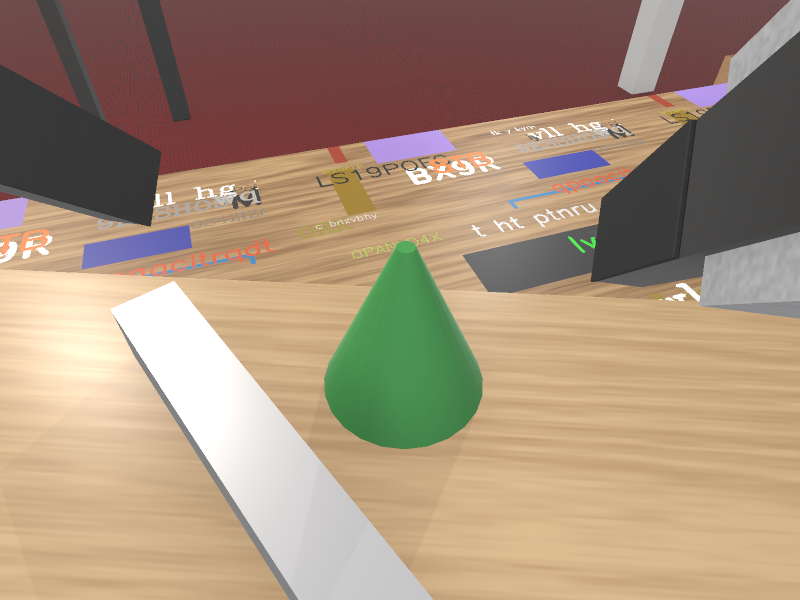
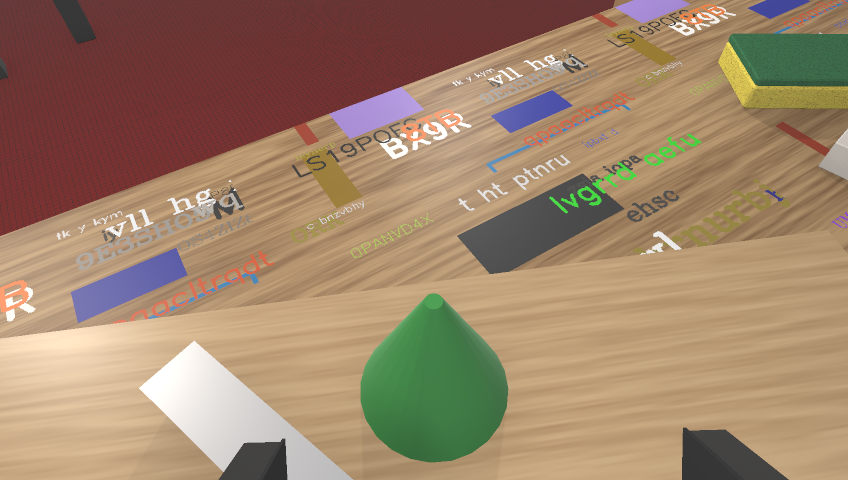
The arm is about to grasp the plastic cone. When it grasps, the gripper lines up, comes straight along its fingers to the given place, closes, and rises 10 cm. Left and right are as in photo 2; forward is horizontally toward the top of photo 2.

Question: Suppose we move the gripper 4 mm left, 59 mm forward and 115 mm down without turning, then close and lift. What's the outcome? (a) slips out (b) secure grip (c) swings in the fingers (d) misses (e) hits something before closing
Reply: a

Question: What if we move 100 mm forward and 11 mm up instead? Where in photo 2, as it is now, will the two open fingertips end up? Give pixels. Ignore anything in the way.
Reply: [336, 88] and [587, 81]

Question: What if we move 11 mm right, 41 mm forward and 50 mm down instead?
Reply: [382, 379] and [619, 372]

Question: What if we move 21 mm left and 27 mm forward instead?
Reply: [209, 340] and [543, 331]

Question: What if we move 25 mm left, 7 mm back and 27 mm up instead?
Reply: [46, 465] and [583, 450]

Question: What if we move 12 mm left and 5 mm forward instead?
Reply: [225, 444] and [607, 433]
